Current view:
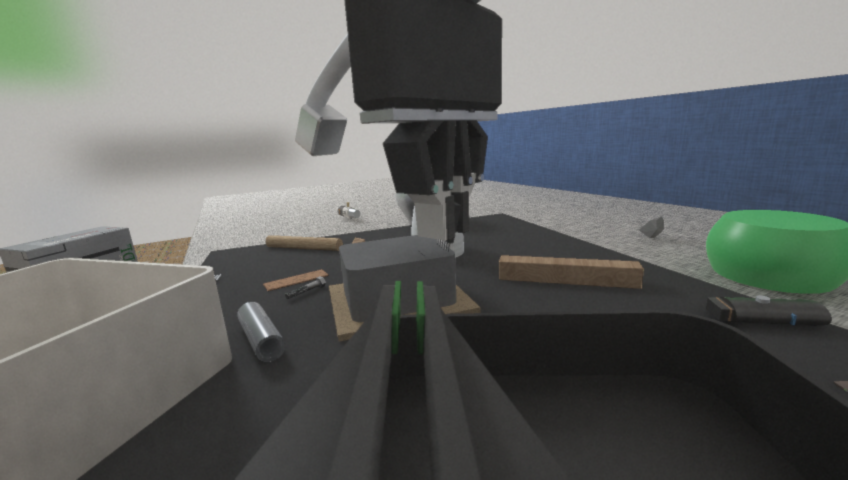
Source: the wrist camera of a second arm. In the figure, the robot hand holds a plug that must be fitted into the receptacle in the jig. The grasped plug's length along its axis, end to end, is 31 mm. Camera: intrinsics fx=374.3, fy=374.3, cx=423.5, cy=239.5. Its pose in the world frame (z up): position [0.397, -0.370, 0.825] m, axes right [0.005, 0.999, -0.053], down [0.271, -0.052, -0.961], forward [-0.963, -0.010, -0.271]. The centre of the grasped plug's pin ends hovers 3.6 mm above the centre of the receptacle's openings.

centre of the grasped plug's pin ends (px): (442, 248)
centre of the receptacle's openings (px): (421, 252)
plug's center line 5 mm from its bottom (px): (443, 241)
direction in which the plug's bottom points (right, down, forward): [-0.17, 0.94, 0.29]
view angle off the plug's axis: 72°
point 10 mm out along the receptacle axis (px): (420, 238)
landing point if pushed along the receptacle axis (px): (442, 253)
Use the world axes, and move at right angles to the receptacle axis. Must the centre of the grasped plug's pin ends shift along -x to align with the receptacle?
yes
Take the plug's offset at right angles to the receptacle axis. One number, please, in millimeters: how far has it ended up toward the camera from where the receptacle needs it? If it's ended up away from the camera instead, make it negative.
+4 mm
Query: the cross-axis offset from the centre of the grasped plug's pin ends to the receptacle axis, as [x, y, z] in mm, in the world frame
[-4.3, -14.0, 0.0]
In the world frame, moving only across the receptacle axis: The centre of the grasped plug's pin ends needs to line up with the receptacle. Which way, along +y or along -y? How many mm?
-y, 14 mm
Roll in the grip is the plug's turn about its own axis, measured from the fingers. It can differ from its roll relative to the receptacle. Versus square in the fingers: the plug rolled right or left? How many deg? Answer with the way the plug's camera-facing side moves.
left, 22°
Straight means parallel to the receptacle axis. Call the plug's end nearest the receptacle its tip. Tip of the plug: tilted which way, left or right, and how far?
13° to the left
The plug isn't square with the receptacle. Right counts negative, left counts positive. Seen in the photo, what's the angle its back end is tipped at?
-13°
